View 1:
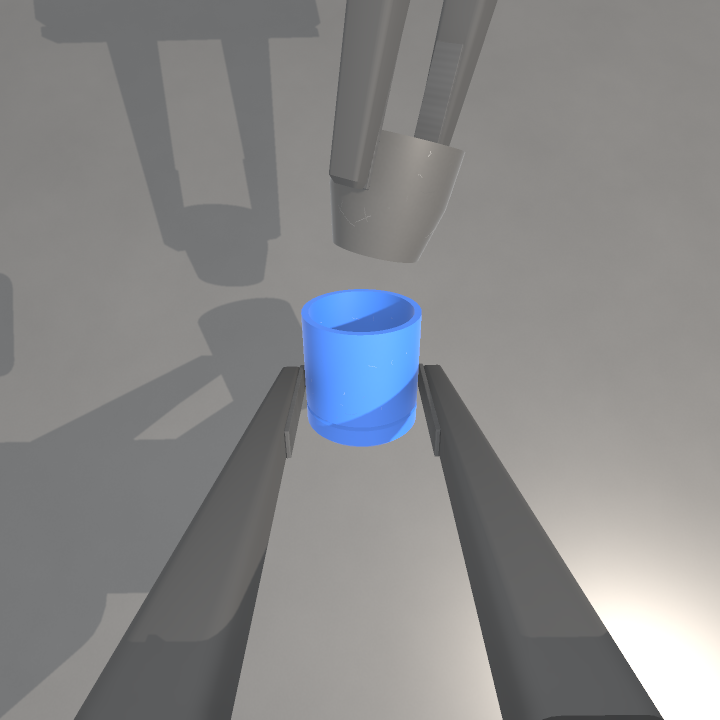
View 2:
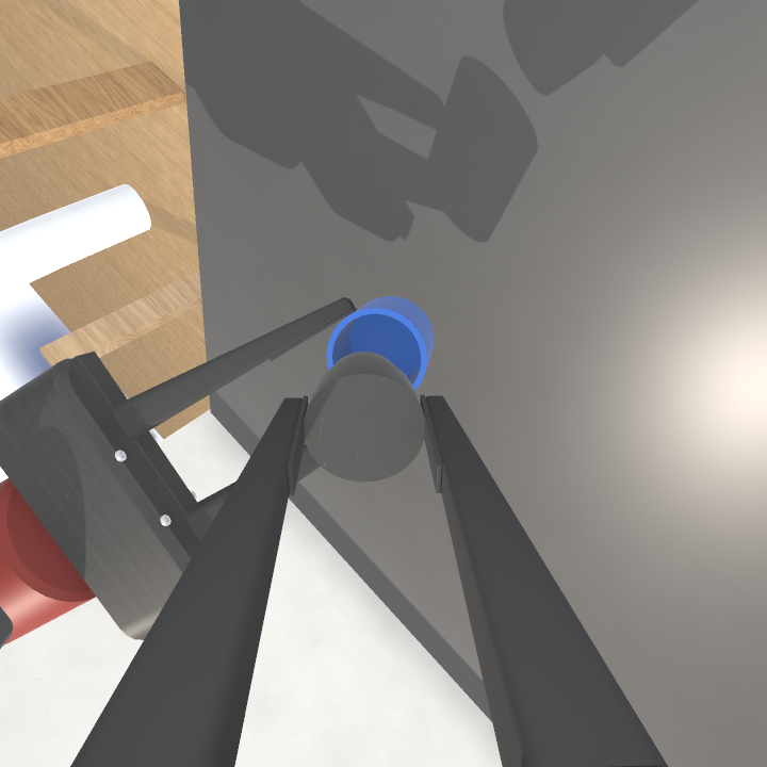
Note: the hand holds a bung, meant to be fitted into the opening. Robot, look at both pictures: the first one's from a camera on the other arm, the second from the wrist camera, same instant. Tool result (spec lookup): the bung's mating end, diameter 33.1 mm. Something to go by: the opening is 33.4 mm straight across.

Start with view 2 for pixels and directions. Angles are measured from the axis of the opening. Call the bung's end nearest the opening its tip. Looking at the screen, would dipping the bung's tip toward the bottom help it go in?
Yes
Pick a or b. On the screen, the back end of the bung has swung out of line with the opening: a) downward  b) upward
a
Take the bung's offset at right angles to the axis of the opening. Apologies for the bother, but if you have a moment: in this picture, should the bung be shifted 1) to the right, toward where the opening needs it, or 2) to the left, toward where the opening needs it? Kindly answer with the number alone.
1
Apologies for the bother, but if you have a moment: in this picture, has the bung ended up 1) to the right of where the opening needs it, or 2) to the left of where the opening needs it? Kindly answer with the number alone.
2
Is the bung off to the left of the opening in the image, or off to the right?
It's off to the left.
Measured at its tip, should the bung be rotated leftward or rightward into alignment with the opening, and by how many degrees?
Rightward, 11°
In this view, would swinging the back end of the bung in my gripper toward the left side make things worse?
No
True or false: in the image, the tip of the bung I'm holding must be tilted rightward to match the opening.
True
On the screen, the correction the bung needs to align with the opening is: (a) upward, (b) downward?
(a) upward
